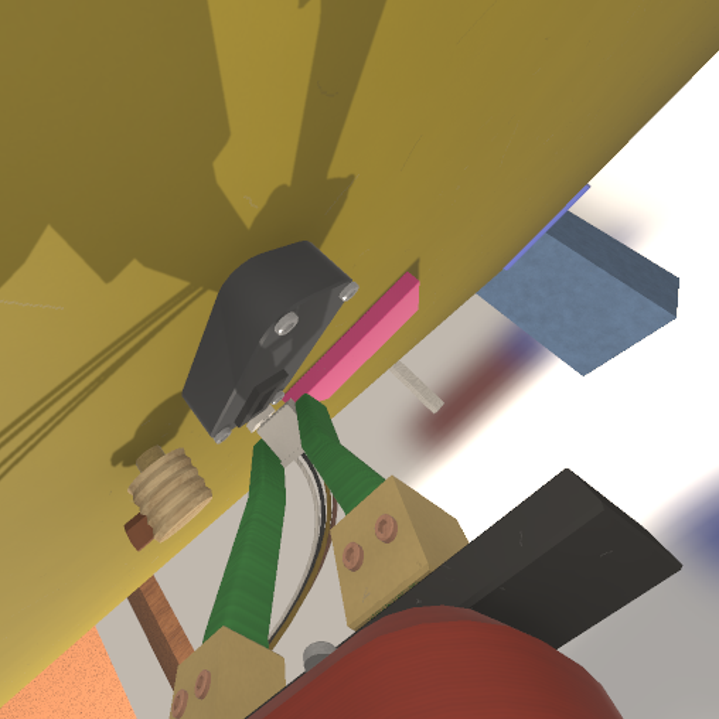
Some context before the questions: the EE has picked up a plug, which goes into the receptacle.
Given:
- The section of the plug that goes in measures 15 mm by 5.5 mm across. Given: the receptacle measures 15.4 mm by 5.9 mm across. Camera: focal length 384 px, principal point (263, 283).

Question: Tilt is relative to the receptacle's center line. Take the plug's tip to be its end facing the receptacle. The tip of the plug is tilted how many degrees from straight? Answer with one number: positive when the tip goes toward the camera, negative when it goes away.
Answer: +14°
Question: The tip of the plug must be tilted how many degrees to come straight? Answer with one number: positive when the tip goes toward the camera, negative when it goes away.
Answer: -14°
